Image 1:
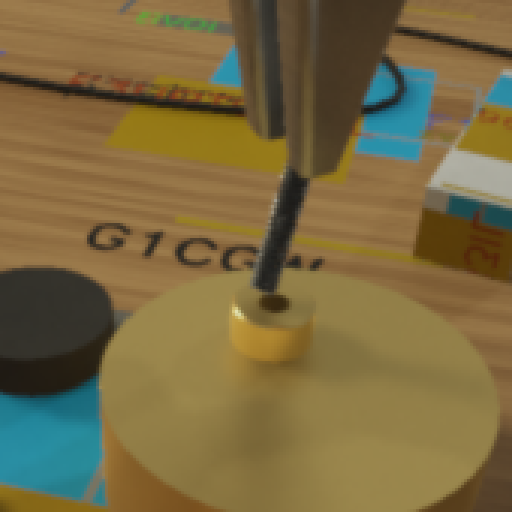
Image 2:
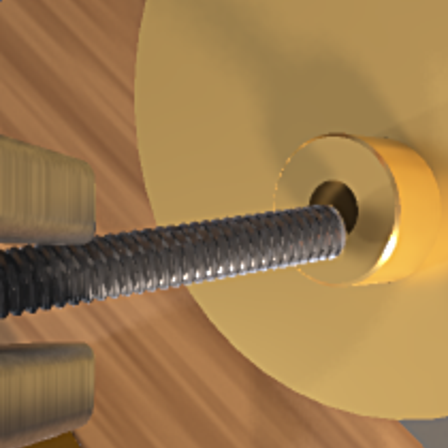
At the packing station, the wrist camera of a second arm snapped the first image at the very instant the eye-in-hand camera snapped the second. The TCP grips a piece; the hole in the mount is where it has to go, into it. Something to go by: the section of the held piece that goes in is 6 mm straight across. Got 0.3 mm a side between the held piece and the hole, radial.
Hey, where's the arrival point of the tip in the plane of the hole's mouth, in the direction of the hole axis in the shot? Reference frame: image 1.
(261, 299)
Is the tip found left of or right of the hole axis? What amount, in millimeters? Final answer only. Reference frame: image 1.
Left, 2.6 mm
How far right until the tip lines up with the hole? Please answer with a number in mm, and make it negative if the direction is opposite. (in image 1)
2.6
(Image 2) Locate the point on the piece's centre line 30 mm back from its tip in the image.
(22, 280)
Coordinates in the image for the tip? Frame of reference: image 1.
(262, 288)
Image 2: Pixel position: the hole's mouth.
(333, 210)
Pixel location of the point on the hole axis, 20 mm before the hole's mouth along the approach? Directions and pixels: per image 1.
(283, 214)
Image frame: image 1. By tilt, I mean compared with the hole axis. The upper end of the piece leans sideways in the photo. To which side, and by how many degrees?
Right, 12°
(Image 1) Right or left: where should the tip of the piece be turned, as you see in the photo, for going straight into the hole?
right
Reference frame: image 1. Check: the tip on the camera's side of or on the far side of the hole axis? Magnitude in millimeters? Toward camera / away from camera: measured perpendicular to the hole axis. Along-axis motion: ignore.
Far side, 1.0 mm
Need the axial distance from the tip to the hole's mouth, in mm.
2.6 mm
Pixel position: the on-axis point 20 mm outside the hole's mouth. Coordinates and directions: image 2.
(190, 210)
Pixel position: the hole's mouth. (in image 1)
(274, 303)
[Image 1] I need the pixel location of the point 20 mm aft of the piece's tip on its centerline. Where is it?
(292, 192)
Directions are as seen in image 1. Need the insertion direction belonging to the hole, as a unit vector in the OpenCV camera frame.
[-0.05, 0.76, 0.65]
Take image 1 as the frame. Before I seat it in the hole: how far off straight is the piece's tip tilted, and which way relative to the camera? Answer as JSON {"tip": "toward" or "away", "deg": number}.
{"tip": "toward", "deg": 16}
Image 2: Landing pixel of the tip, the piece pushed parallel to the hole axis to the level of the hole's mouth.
(346, 230)
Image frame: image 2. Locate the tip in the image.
(331, 230)
